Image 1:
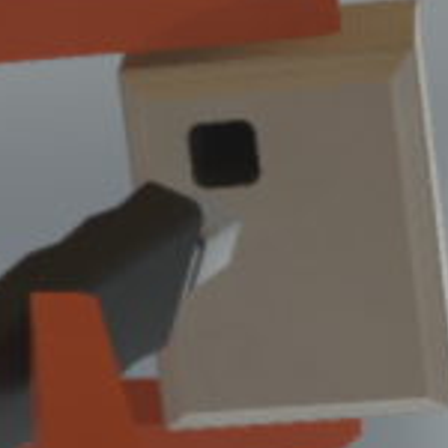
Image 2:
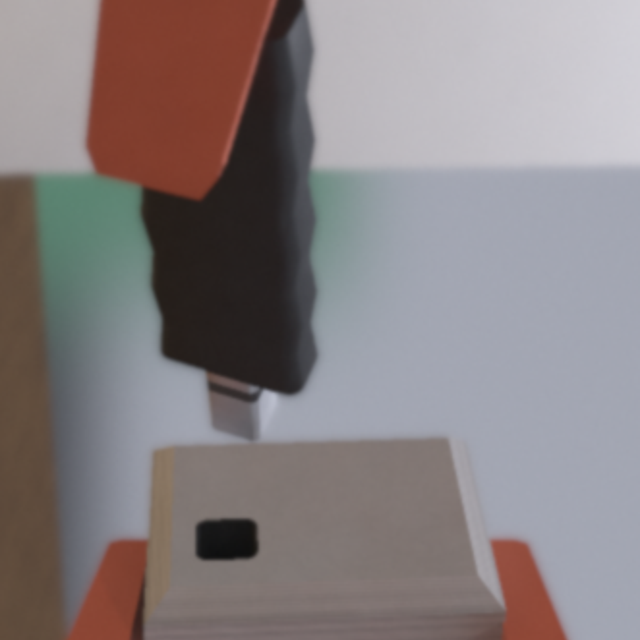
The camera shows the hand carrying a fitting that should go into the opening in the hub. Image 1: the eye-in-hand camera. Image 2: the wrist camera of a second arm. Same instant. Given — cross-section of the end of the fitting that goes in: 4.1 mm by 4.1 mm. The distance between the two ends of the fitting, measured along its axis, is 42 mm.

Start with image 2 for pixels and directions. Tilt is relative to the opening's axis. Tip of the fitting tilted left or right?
Right

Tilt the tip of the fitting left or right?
Left
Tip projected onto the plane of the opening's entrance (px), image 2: [244, 540]
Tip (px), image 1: [209, 228]
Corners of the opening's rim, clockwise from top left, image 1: [187, 126], [252, 120], [260, 182], [195, 188]
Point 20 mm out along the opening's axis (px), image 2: [223, 325]
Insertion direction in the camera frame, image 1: [0.16, -0.17, 0.97]
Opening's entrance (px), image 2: [226, 539]
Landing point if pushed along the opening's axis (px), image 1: [223, 173]

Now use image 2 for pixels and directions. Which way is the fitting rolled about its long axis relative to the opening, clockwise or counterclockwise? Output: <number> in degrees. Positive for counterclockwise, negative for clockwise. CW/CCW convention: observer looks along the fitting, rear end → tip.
-24

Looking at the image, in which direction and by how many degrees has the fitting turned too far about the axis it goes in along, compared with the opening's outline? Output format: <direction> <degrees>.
clockwise 24

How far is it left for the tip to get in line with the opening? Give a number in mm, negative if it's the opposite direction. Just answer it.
1.4
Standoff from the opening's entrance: 12.1 mm
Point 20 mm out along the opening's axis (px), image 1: [199, 247]

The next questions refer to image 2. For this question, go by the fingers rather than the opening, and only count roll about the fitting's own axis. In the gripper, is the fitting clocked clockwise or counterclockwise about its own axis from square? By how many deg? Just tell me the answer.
Clockwise, 16°
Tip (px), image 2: [243, 415]
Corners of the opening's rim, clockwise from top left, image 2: [197, 520], [255, 518], [257, 558], [196, 560]

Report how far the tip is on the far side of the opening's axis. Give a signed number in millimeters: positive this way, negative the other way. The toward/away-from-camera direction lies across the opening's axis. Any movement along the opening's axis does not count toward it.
-0.2

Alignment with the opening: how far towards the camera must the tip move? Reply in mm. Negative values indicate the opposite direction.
-0.2

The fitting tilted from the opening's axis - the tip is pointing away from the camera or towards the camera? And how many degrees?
Away, 21°
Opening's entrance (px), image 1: [223, 154]

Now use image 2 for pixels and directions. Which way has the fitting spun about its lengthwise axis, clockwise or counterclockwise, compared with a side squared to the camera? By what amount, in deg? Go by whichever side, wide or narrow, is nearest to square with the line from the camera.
Clockwise, 26°
